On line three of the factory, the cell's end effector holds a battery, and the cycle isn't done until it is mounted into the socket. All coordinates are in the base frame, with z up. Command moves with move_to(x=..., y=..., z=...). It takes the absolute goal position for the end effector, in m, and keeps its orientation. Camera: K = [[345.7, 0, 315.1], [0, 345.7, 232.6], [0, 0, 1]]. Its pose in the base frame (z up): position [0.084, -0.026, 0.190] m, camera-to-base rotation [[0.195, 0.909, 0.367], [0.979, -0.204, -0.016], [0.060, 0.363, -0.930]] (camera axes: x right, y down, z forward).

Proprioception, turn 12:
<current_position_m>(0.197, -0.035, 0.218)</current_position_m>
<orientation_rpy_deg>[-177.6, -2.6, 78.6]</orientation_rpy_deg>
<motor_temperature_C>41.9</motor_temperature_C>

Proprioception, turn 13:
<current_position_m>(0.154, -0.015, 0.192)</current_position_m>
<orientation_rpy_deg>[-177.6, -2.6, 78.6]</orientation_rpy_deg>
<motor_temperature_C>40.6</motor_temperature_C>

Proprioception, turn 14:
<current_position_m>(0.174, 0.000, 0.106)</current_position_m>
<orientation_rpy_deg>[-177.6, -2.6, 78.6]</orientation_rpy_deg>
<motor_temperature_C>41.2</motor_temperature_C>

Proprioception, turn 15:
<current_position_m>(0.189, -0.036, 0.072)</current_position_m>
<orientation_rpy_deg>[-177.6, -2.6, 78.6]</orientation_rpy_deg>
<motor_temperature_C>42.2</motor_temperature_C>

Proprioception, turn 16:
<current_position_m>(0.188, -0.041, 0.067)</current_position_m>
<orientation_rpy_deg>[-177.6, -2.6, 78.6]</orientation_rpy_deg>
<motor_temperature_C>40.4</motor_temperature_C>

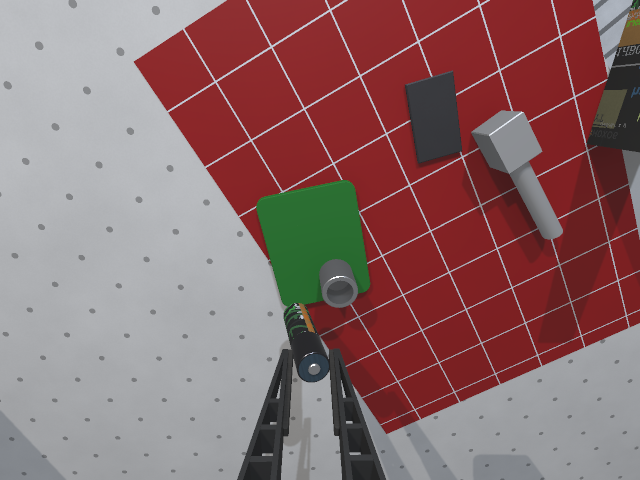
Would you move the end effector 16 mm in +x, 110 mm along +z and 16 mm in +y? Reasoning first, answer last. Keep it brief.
Now at (0.188, -0.041, 0.067)
Move by (0.016, 0.016, 0.110)
x: 0.188 + 0.016 = 0.204
y: -0.041 + 0.016 = -0.025
z: 0.067 + 0.110 = 0.177
=> move_to(x=0.204, y=-0.025, z=0.177)
